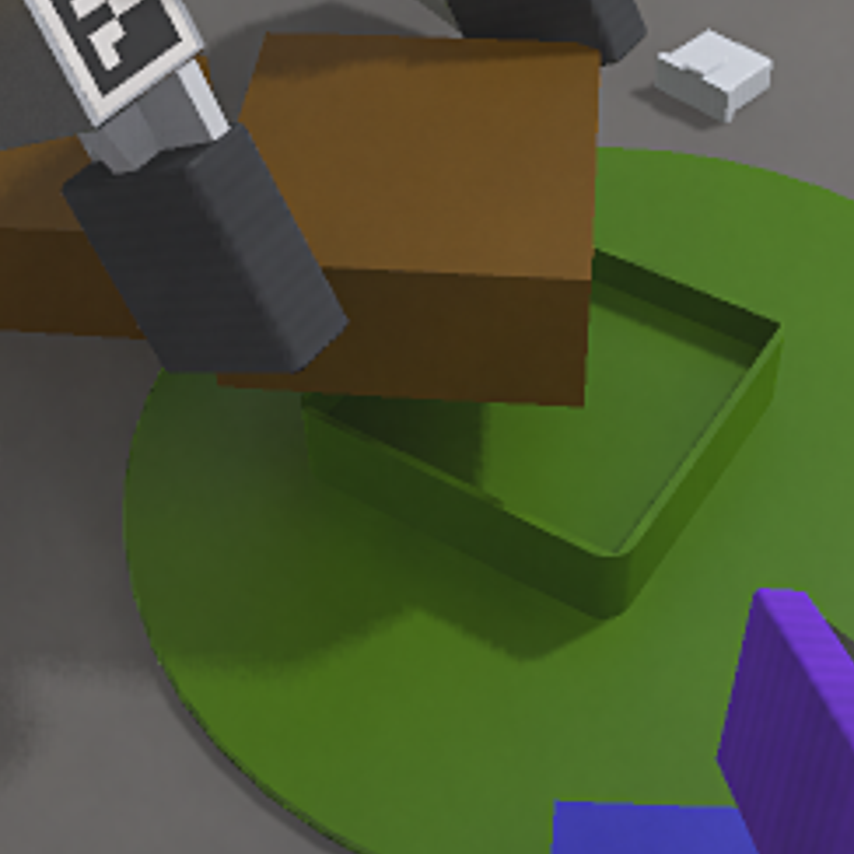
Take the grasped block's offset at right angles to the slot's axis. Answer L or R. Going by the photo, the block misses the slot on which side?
L

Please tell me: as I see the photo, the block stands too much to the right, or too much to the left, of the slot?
Too much to the left

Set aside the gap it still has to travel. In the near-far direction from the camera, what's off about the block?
It's too far from the camera.

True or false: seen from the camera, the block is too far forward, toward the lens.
False

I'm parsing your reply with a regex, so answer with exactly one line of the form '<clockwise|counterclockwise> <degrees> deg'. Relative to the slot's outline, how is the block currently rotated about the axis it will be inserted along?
counterclockwise 28.0 deg

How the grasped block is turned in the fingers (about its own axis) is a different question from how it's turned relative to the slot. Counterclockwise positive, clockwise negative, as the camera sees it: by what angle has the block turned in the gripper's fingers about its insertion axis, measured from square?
28.0°

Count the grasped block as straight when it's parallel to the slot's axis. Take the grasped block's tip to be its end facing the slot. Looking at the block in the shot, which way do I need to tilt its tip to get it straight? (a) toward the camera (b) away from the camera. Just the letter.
a

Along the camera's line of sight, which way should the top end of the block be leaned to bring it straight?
Away from the camera

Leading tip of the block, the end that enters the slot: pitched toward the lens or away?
Away
